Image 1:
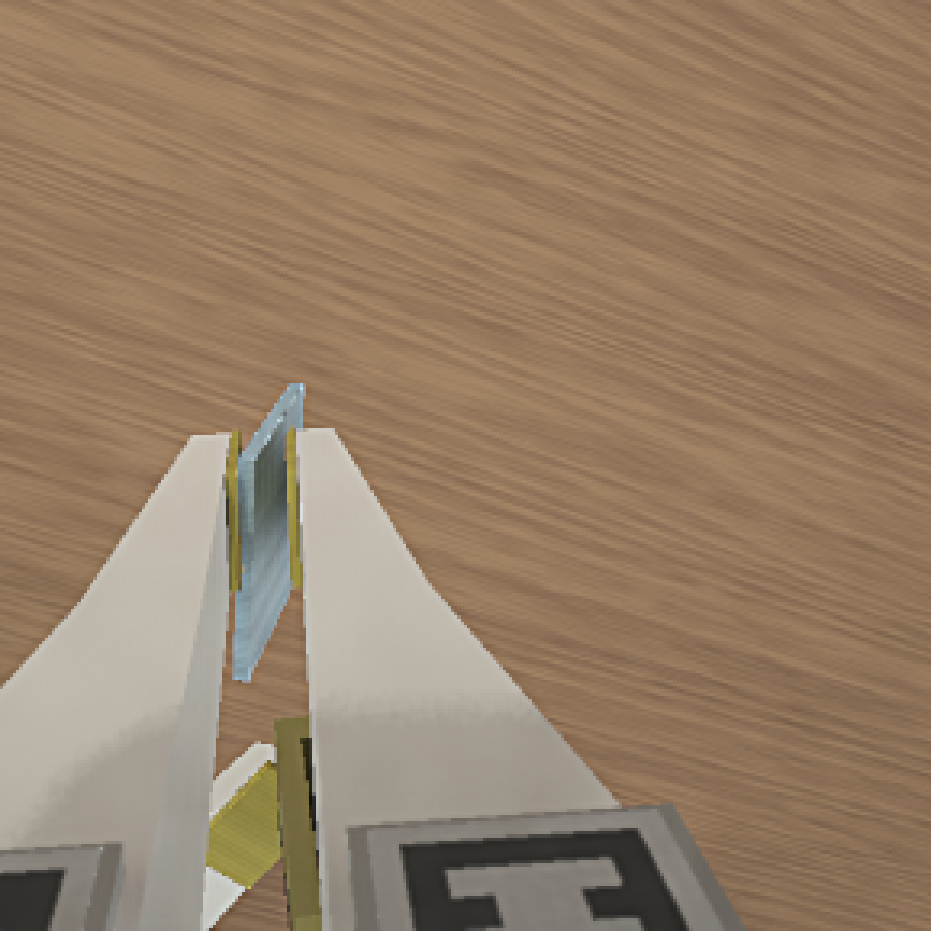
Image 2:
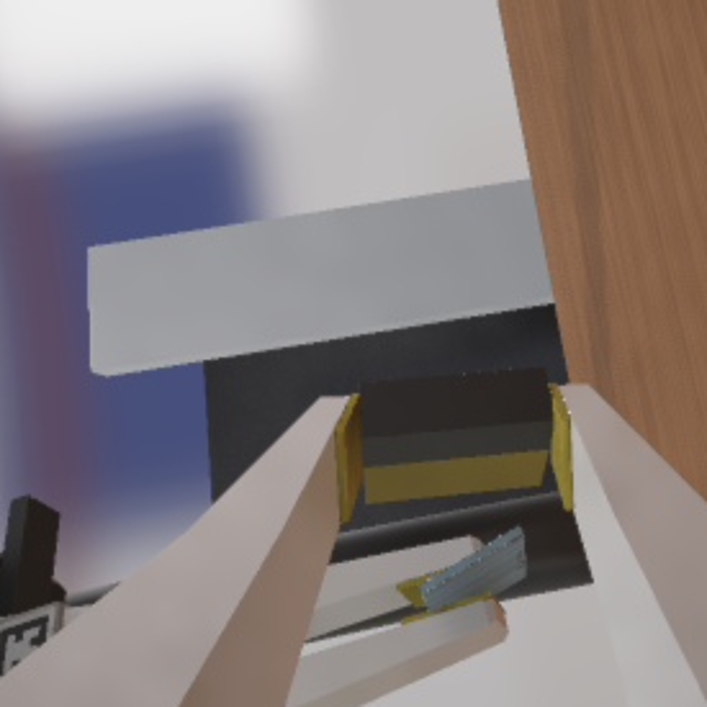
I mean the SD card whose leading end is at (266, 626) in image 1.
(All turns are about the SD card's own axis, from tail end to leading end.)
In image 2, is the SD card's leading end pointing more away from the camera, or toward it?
Toward
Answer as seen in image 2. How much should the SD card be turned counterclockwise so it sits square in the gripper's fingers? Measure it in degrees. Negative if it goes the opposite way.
-17
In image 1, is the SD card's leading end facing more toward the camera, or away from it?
Away
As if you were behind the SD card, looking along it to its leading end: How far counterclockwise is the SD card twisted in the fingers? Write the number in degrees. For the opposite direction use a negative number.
-17
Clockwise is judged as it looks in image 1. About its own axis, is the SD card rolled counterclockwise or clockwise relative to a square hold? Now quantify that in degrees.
Clockwise, 17°
